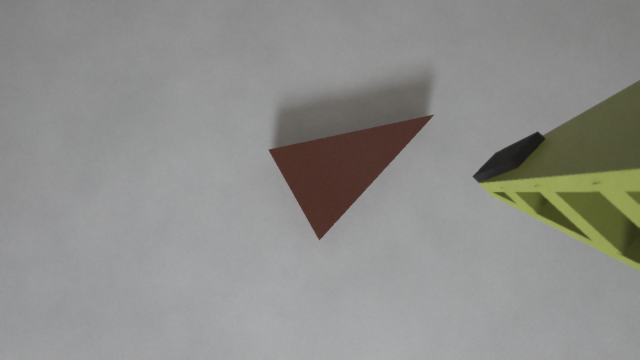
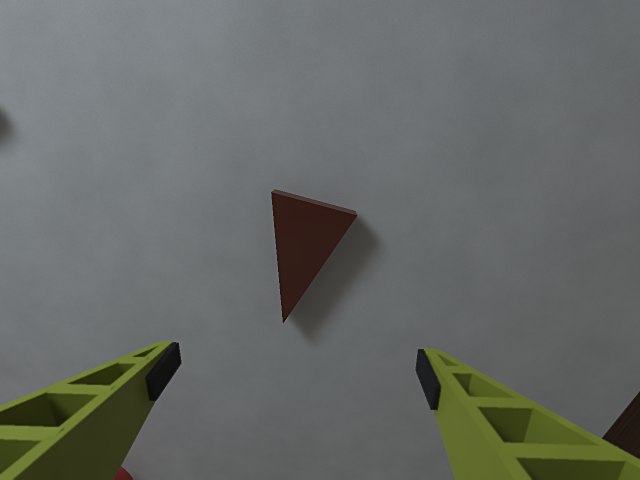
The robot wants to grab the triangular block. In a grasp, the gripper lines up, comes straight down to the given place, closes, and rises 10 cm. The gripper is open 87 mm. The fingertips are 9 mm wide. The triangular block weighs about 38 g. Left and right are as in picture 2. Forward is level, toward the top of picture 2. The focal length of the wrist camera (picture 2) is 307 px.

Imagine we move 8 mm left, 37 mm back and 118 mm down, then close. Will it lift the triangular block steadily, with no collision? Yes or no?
Yes

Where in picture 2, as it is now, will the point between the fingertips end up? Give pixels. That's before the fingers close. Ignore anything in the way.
(303, 296)

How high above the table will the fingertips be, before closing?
4 mm

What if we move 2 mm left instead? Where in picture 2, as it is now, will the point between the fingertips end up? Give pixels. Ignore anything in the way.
(292, 355)

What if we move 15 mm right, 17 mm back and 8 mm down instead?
(337, 379)

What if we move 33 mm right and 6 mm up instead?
(390, 369)

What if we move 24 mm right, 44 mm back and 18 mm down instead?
(355, 410)

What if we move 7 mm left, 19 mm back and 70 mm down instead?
(297, 306)

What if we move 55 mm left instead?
(151, 353)

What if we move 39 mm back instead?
(299, 436)
